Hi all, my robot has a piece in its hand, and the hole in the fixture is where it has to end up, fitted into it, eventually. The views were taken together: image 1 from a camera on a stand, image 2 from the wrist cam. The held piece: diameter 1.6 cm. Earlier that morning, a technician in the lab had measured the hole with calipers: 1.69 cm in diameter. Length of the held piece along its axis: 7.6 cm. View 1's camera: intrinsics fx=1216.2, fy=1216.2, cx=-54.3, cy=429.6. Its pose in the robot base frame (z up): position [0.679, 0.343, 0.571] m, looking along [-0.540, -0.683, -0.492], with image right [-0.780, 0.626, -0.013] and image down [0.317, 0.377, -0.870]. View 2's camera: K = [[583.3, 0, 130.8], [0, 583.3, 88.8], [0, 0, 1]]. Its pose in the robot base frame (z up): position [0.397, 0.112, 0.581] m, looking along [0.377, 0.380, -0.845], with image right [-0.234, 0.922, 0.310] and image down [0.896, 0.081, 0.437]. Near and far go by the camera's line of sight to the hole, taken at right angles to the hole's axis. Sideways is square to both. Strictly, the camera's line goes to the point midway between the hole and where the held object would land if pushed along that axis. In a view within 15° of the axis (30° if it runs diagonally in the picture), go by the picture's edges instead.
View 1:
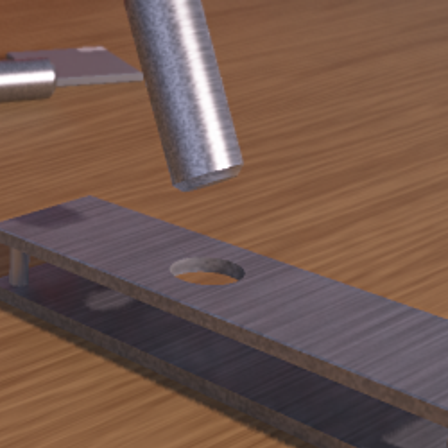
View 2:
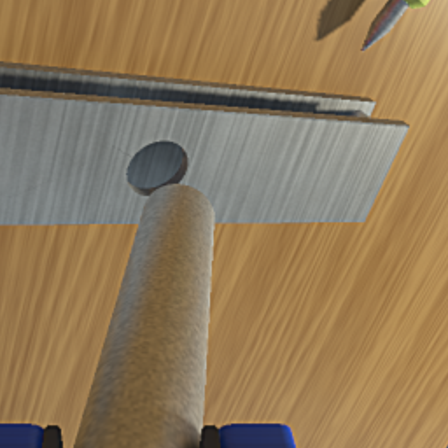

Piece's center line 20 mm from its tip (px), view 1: (186, 96)
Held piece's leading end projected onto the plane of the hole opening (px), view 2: (150, 164)
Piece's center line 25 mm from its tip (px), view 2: (167, 278)
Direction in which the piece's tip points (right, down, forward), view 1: [0.27, 0.96, 0.07]
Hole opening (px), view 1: (207, 270)

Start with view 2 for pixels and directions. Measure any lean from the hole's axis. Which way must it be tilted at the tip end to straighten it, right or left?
left

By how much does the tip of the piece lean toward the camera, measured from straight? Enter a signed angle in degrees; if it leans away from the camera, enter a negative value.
-22°
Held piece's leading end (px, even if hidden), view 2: (179, 212)
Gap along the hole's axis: 19.5 mm
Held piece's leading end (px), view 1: (210, 184)
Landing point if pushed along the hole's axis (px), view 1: (202, 266)
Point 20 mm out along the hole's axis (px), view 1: (215, 185)

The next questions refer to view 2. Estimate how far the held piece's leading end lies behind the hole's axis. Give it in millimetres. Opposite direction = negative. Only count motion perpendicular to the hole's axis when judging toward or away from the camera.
-2.6

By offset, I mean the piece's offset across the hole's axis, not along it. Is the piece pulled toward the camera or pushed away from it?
pulled
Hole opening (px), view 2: (157, 169)

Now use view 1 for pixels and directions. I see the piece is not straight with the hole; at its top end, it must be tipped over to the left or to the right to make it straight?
It must be tipped to the right.
